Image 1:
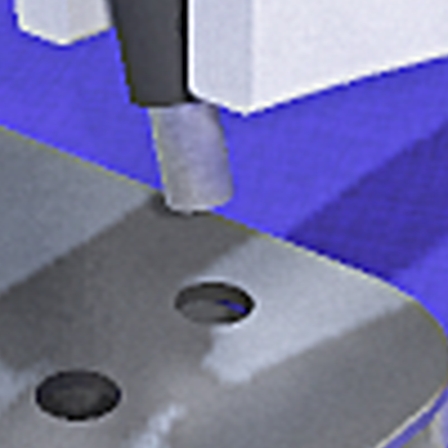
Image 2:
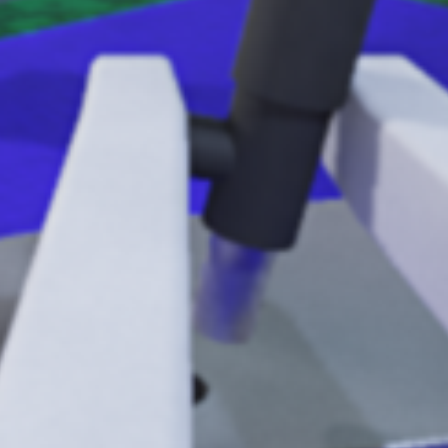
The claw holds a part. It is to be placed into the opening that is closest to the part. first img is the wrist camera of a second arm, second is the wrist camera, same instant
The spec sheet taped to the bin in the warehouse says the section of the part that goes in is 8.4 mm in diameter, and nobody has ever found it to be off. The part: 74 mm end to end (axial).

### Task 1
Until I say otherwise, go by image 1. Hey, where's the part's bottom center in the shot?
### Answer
[201, 199]
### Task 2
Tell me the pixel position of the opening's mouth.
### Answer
[214, 303]
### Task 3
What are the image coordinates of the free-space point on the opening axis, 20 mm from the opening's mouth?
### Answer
[218, 155]
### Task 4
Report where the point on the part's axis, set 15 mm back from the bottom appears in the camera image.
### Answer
[178, 80]
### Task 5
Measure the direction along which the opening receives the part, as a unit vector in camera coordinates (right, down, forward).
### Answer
[0.02, 0.89, 0.46]
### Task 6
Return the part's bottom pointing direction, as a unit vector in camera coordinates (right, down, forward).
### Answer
[0.21, 0.94, 0.29]
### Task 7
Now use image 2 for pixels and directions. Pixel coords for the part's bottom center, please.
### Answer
[219, 328]
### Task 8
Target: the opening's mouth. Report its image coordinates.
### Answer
[172, 389]
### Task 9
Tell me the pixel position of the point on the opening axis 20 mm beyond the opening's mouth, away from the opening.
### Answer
[169, 251]
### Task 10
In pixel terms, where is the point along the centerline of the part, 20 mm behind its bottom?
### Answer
[260, 183]
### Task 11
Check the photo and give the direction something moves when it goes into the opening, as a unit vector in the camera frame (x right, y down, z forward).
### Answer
[0.06, 0.94, 0.34]
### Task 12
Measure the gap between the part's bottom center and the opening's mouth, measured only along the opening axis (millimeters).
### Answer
10.6 mm
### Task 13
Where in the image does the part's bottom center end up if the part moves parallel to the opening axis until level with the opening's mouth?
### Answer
[220, 400]
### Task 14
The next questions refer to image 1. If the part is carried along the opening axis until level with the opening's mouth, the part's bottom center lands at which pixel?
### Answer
[199, 274]
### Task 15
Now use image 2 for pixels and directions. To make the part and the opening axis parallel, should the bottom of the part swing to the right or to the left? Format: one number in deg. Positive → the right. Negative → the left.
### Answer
15
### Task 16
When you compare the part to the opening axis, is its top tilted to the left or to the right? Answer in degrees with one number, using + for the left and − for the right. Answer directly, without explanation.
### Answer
-15
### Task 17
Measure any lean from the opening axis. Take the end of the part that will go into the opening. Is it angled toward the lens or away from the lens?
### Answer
Toward the lens
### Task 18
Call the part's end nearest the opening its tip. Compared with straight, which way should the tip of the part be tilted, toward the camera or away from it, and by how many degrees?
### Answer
Away from the camera, 3°
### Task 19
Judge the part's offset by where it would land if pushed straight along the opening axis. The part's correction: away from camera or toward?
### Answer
Away from the camera.
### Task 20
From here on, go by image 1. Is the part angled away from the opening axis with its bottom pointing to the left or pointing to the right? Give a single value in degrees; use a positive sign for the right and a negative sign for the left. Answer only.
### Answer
12
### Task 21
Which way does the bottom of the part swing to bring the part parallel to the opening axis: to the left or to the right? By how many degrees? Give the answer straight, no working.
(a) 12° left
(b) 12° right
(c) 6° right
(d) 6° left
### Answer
a
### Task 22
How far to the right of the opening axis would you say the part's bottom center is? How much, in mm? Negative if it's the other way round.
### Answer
-1.8
